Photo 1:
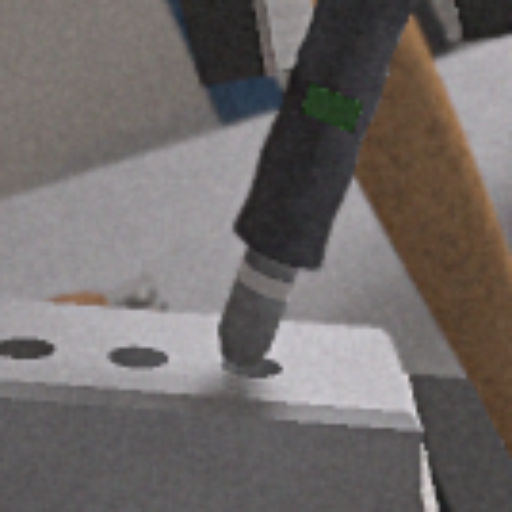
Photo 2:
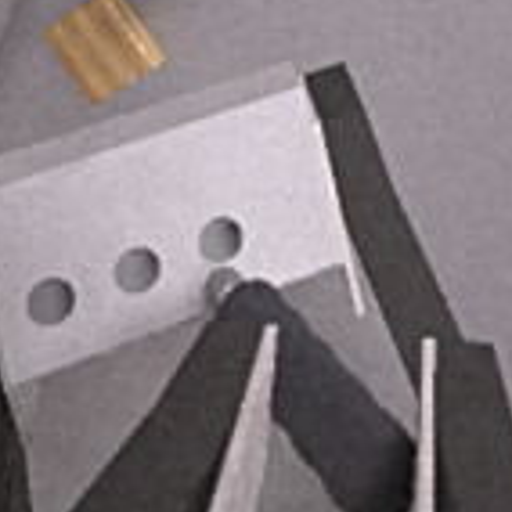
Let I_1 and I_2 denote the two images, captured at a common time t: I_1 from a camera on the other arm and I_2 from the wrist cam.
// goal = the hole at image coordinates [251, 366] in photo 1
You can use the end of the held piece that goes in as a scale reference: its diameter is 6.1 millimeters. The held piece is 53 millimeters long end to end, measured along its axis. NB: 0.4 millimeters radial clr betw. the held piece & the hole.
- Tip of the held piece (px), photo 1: [236, 357]
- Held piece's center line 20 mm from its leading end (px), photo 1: [302, 174]
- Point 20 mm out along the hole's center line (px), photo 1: [264, 174]
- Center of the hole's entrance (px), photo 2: [220, 240]
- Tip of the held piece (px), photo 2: [217, 281]
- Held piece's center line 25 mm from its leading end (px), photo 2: [283, 361]
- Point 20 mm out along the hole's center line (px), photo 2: [227, 304]
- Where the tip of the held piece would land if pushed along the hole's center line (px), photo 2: [216, 274]
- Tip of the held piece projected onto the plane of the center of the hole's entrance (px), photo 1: [235, 380]
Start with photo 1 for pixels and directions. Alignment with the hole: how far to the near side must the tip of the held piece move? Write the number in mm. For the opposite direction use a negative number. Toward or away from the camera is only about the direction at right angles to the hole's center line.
-4.8
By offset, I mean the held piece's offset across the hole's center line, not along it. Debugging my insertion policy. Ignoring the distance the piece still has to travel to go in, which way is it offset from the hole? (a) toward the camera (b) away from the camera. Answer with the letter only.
a
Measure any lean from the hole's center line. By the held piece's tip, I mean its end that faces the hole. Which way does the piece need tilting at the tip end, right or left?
Right
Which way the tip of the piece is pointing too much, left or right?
It points too much to the left.
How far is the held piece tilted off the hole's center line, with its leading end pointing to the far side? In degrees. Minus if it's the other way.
4
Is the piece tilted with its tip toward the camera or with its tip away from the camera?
It's tilted 4° with its tip away from the camera.
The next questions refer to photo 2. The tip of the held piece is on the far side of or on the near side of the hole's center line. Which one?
Far side
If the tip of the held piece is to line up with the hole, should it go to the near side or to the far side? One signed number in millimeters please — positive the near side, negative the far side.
5.0
